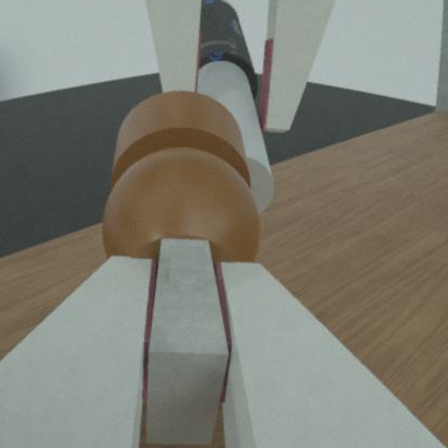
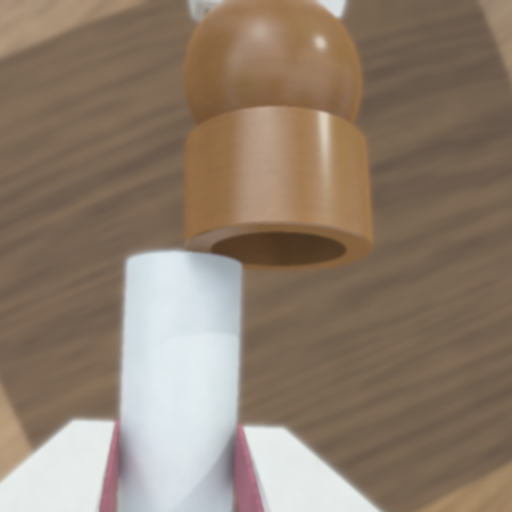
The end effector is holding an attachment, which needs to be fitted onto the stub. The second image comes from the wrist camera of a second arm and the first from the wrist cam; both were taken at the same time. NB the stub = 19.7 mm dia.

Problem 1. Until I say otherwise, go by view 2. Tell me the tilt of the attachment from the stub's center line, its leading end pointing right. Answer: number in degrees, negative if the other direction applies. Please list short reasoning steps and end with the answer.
Leading end at [278, 250]
30 mm back along its center line: [273, 83]
If it were straight, that would be at [277, 80]
The difference has a component of 4.1 px left
At about 5.97 px/mm, that's 4.1 / 5.97 = 0.7 mm
Its rear end leans asin(0.7 / 30) = 1° that way, so its leading end points right
Answer: 1
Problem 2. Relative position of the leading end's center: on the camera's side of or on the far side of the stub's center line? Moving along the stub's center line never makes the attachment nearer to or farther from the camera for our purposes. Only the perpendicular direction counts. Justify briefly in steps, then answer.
View 2: leading end at [278, 250], stub at [184, 264]
View 1: leading end at [180, 147], stub at [234, 190]
Let g be the gap along the axis, d the offset away from view 2's camera, and s the offset to the right in view 2
s ≈ 15.3 mm
In view 2 it looks 2.8 mm out along the axis: 0.98 g - 0.19 d + 0.01 s = 2.8
In view 1 it looks -11.6 mm out along the axis: 0.54 g + 0.79 d - 0.28 s = -11.6
Solving: g = 0.8 mm, d = -9.8 mm
Answer: camera's side
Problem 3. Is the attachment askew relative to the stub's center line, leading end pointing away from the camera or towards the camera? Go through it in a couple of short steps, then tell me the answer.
Leading end at [278, 250]
30 mm back along its center line: [273, 83]
If it were straight, that would be at [277, 80]
The difference has a component of 2.6 px away from the camera
At about 2.76 px/mm, that's 2.6 / 2.76 = 0.9 mm
Its rear end leans asin(0.9 / 30) = 2° that way, so its leading end points towards the camera
Answer: towards
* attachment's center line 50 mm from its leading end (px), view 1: [182, 300]
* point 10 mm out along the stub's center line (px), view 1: [237, 213]
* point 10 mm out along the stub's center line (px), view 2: [186, 208]
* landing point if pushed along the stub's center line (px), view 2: [278, 255]
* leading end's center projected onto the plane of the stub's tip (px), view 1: [180, 145]
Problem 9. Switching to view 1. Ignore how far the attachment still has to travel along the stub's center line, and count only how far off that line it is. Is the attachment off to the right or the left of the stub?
It's off to the left.
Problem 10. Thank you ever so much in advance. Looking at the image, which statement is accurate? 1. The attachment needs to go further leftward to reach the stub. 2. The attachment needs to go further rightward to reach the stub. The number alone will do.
2
